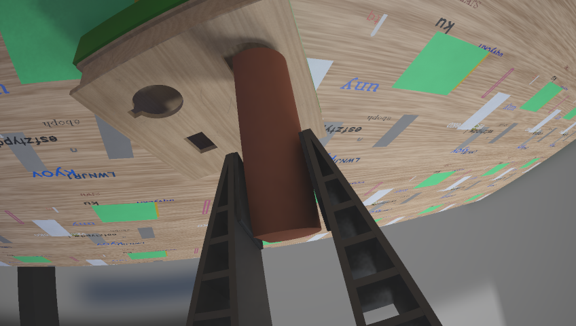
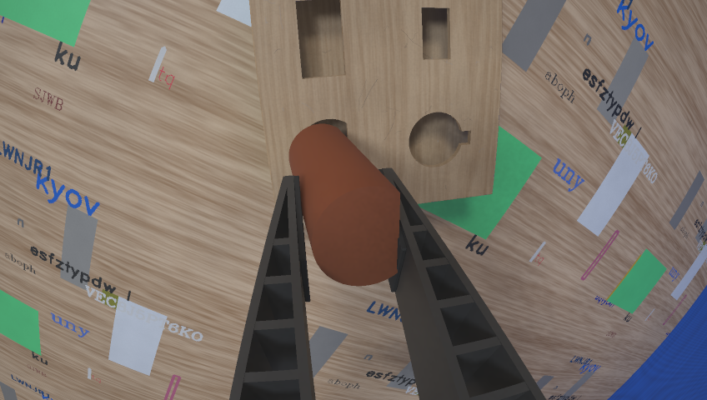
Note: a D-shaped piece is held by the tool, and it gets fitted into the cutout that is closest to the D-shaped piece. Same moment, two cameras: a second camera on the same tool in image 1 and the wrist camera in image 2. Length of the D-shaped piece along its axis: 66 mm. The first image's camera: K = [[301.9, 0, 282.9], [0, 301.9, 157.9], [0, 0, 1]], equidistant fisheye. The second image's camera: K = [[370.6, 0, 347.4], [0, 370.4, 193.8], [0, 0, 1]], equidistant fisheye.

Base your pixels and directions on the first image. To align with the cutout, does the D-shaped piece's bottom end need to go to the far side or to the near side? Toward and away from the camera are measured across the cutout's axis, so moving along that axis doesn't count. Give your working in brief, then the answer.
The first image: leading end at x=256, y=68, cutout at x=246, y=65
The second image: leading end at x=320, y=155, cutout at x=329, y=150
Let g be the gap along the axis, d the offset away from the first image's camera, and s the offset to the right in the first image
s ≈ 3.7 mm
In the first image it looks 2.0 mm out along the axis: 0.71 g + 0.7 d - 0.01 s = 2.0
In the second image it looks 0.8 mm out along the axis: 0.33 g - 0.88 d - 0.35 s = 0.8
Solving: g = 3.8 mm, d = -1.0 mm
Answer: far side
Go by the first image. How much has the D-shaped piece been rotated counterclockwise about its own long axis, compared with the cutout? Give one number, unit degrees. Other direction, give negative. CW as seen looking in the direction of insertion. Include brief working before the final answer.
Across its leading end, its midline runs from x=234, y=74 to x=279, y=62
Matched to the cutout, that would run from x=234, y=75 to x=279, y=61
So it's rolled about 2° clockwise
Answer: -2
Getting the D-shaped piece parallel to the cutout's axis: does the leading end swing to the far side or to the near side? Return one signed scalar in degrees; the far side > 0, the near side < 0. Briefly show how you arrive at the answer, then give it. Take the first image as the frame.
Leading end at x=256, y=68
50 mm back along its center line: x=275, y=189
If it were straight, that would be at x=285, y=183
The difference has a component of 3.7 px to the far side
At about 1.12 px/mm, that's 3.7 / 1.12 = 3.3 mm
Its rear end leans asin(3.3 / 50) = 4° that way, so its leading end points to the near side
Answer: 4
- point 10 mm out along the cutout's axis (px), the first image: x=250, y=83
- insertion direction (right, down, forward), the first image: [-0.23, -0.87, 0.44]
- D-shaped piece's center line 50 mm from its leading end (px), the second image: x=351, y=209
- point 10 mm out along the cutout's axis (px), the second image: x=332, y=159
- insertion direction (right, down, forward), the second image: [-0.14, -0.42, 0.89]
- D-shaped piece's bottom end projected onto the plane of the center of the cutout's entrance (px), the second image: x=320, y=152
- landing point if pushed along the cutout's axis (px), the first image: x=255, y=61
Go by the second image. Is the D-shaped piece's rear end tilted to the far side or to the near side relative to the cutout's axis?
near side
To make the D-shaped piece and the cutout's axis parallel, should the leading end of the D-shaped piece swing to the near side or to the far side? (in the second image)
near side
